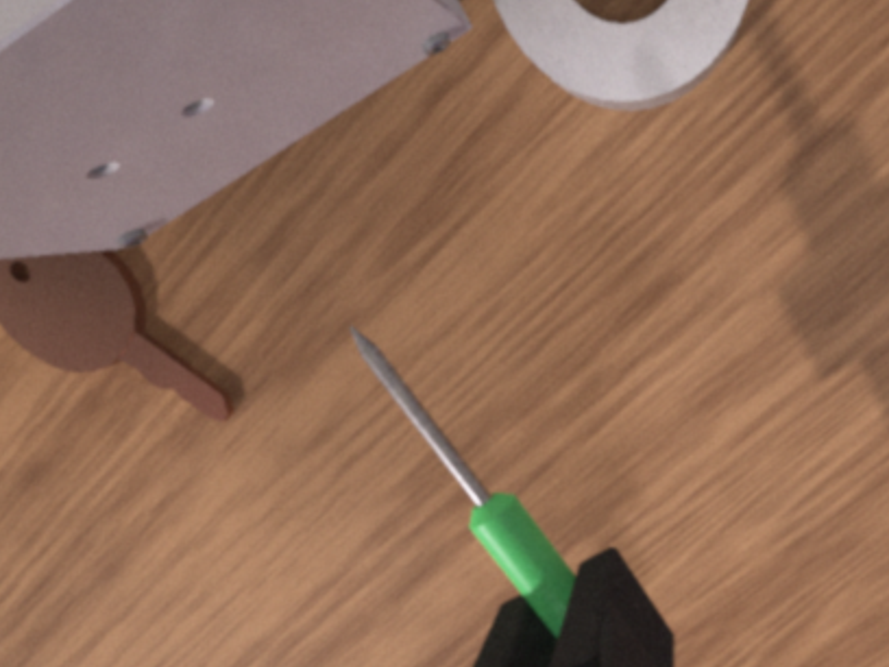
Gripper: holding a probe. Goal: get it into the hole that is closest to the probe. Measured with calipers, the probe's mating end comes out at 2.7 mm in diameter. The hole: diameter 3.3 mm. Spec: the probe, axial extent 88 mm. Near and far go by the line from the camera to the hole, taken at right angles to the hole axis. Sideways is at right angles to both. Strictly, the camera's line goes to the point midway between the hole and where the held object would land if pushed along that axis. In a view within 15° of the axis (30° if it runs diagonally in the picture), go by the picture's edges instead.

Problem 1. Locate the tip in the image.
(350, 326)

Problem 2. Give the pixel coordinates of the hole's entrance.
(197, 107)

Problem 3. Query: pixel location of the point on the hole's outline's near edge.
(194, 103)

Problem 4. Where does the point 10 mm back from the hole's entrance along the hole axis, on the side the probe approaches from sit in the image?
(248, 182)

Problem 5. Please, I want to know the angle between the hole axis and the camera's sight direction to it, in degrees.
72°

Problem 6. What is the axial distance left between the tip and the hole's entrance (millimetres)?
31.5 mm

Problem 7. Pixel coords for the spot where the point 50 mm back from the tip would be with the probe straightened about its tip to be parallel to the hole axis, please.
(536, 602)

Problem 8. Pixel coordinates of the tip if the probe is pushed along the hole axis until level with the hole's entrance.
(202, 106)

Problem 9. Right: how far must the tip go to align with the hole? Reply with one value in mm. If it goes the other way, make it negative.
-0.5

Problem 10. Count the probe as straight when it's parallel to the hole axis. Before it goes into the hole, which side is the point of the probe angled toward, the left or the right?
It's angled toward the left.

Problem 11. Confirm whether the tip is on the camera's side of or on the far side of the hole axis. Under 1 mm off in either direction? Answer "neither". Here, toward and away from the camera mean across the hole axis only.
neither

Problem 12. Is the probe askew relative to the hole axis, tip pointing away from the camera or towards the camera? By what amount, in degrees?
0°

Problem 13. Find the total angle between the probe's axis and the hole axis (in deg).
4°
